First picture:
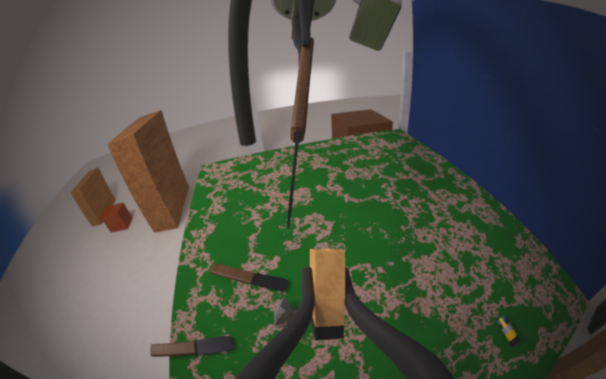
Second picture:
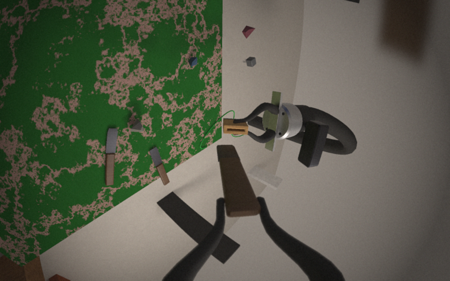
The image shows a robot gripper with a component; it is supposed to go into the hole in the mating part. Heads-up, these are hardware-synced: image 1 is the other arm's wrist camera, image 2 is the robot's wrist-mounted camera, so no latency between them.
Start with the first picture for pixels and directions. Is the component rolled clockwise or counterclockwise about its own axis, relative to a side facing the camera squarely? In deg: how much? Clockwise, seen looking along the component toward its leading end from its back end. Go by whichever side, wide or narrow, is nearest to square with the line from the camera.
Counterclockwise, 1°

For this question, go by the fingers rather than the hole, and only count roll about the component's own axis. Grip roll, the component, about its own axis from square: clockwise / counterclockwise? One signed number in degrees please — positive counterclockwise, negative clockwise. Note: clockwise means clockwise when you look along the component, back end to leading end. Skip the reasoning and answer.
0

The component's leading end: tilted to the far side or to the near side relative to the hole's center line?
Far side

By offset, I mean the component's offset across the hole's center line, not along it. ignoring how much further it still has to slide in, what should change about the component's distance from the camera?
make it closer

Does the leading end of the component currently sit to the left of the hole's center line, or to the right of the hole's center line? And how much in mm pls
Left, 17.7 mm

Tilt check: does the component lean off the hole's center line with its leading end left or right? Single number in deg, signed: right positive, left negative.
-5

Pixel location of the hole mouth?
(324, 249)

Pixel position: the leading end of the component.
(288, 228)

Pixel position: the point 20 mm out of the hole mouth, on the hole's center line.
(324, 206)

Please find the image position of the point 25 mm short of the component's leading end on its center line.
(292, 181)

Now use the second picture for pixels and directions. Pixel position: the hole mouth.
(235, 129)

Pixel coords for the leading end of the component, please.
(224, 145)

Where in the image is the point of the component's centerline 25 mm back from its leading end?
(226, 151)

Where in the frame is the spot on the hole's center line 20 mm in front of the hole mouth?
(237, 135)

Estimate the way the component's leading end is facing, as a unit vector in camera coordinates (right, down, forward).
[-0.08, -0.25, 0.96]

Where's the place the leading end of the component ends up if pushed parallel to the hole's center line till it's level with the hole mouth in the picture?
(224, 141)

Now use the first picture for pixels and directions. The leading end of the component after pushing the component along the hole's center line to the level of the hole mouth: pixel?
(288, 249)

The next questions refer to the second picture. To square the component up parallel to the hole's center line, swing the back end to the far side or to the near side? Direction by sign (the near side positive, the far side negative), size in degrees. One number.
-4
